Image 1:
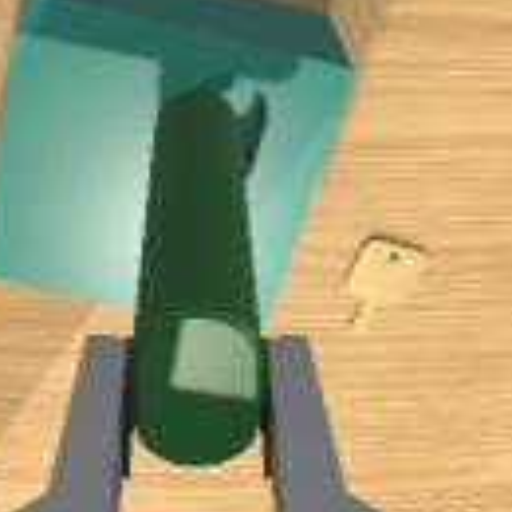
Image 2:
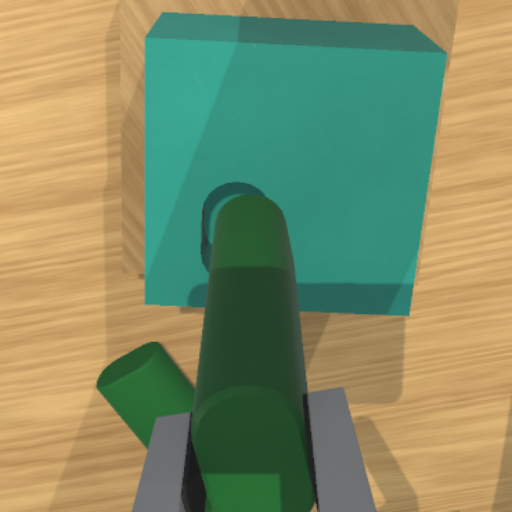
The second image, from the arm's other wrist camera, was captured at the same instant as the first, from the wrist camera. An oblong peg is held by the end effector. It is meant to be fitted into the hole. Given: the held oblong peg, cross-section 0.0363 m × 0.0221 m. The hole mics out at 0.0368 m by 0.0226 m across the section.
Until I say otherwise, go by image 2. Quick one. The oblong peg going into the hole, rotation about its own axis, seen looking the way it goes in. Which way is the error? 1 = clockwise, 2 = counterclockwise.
2
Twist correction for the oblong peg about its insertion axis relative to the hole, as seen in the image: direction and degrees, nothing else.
clockwise 14°
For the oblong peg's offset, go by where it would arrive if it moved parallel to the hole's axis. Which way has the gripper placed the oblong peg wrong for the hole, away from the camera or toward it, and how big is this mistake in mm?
Toward the camera, 0.9 mm.
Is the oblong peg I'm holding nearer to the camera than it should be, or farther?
It's nearer than it should be.
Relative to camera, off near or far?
Near
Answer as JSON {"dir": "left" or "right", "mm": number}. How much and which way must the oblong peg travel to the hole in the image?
{"dir": "left", "mm": 6.2}
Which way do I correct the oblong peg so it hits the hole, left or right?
left
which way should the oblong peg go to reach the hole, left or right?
left
